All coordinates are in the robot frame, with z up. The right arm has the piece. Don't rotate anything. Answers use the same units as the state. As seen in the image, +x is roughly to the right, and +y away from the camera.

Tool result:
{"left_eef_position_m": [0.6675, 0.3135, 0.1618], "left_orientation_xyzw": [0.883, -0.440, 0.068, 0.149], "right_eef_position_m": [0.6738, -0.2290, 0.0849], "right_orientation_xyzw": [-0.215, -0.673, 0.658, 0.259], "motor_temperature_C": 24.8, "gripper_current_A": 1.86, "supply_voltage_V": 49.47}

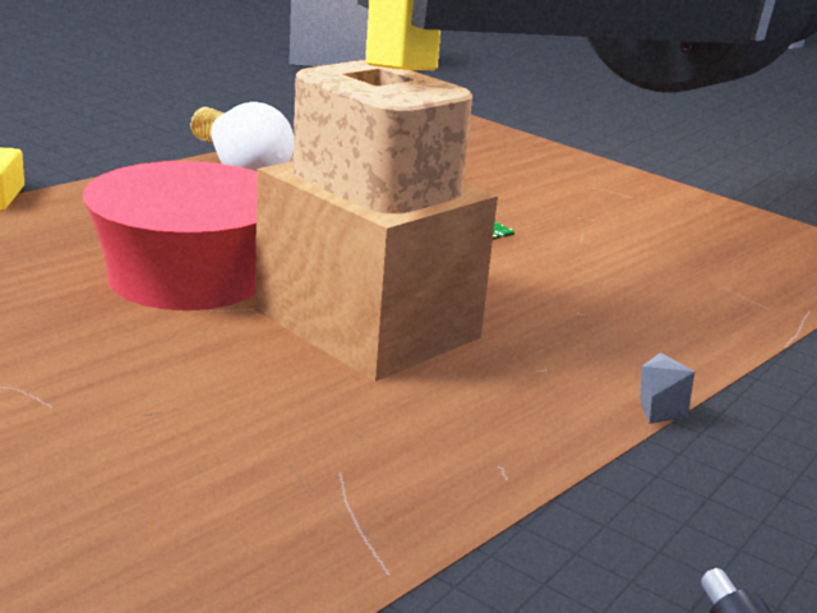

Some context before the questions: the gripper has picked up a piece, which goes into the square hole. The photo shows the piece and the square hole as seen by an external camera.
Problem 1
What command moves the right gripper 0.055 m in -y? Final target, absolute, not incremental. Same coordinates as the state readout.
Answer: [0.6738, -0.2840, 0.0849]
